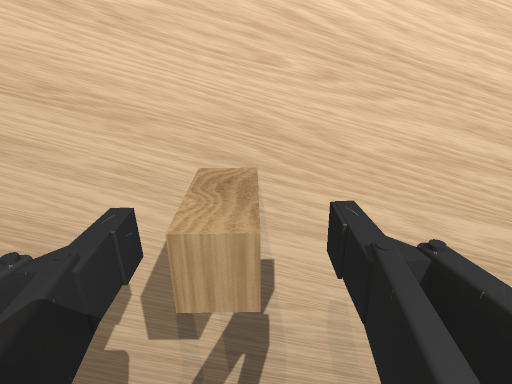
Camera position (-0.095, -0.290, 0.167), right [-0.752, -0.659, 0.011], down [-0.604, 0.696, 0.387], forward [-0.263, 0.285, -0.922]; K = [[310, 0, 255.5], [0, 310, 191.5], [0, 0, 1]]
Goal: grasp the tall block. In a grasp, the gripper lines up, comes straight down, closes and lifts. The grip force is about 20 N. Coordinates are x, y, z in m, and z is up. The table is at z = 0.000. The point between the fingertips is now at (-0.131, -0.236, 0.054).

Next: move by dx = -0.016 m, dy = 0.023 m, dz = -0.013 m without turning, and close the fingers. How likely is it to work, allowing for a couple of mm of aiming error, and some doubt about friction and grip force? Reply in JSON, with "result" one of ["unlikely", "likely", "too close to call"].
{"result": "likely"}

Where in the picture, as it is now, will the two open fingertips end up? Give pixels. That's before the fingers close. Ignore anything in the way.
(150, 268) and (311, 263)

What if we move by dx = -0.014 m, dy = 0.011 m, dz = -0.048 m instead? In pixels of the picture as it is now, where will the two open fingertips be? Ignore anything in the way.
(176, 216) and (312, 212)

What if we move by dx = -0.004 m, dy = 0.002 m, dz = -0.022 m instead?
(158, 217) and (320, 212)

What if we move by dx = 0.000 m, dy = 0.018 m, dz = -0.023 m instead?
(135, 232) and (292, 227)

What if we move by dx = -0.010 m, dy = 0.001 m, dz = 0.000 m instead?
(157, 248) and (342, 242)

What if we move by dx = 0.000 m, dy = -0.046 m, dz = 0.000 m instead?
(207, 151) and (417, 144)

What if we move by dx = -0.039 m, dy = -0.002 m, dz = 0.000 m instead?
(216, 279) and (392, 273)

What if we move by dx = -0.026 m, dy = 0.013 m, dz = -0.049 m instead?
(191, 230) and (323, 226)

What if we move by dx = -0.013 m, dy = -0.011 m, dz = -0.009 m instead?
(185, 222) and (362, 216)
